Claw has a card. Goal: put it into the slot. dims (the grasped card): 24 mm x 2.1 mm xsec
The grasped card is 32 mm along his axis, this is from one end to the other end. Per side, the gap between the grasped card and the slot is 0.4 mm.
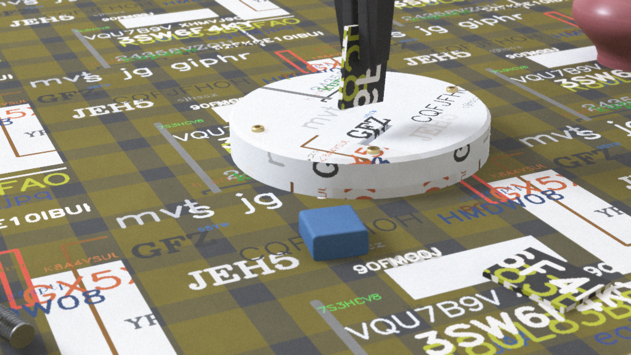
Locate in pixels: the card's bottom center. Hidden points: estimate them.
(360, 105)

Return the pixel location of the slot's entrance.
(376, 133)

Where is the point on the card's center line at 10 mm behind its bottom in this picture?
(363, 80)

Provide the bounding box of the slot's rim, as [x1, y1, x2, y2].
[359, 122, 393, 144]

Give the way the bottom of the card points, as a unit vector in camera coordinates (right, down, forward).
[-0.08, 0.94, 0.33]

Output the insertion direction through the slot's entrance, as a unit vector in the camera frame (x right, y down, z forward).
[0.02, 0.92, 0.40]

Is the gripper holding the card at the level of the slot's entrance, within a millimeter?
no

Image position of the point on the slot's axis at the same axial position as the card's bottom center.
(376, 108)

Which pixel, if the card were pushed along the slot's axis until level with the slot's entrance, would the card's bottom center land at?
(360, 130)

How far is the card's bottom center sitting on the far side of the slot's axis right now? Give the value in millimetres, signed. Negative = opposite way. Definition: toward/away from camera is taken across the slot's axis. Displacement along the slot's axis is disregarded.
+3.3

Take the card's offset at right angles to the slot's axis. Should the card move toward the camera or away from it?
toward

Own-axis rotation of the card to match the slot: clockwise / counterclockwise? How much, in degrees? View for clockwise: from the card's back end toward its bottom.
counterclockwise, 17 degrees

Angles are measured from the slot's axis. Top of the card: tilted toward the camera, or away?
Away

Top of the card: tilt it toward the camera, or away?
Toward

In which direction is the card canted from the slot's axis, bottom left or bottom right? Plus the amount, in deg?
left, 5 degrees

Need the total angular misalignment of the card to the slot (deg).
7 degrees
